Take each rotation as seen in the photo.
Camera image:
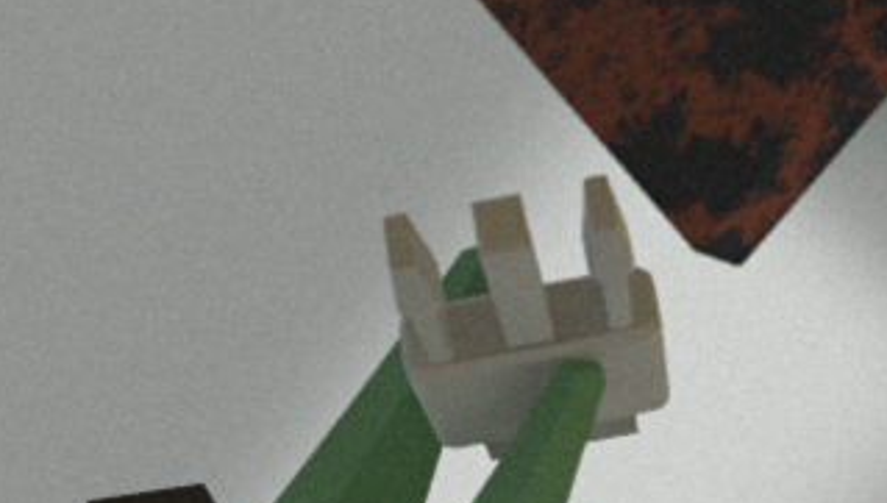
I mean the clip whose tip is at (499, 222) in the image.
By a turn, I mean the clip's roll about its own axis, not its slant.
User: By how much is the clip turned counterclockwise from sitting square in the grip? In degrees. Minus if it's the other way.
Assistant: -25
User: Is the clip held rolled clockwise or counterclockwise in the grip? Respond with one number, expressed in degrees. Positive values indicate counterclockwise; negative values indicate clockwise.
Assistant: -25
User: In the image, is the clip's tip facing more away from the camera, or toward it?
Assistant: Toward
